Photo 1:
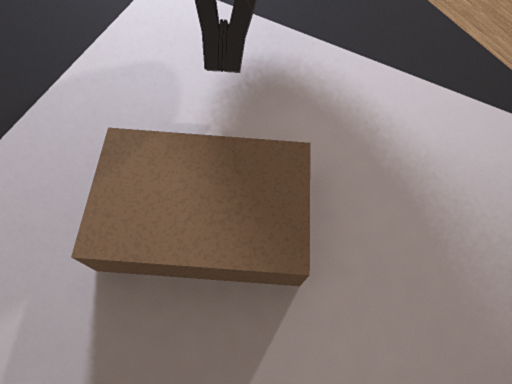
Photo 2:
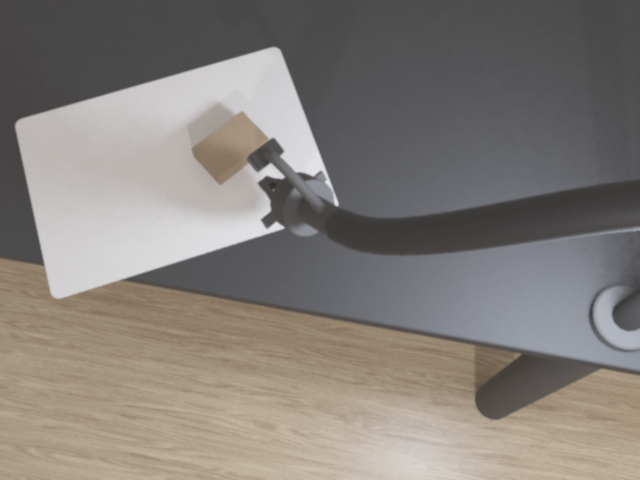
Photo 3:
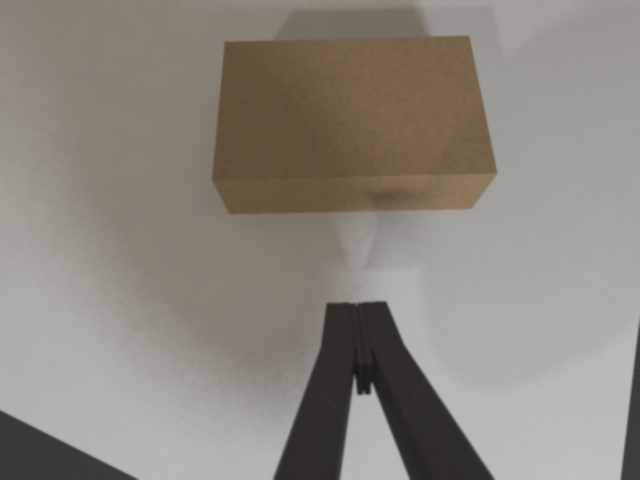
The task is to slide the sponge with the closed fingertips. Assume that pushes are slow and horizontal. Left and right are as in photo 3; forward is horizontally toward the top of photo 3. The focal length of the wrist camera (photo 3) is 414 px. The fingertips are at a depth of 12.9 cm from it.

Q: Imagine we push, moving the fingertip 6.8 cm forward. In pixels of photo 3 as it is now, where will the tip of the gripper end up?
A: [350, 134]

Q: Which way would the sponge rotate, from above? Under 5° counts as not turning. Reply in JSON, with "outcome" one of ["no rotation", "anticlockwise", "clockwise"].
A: {"outcome": "no rotation"}
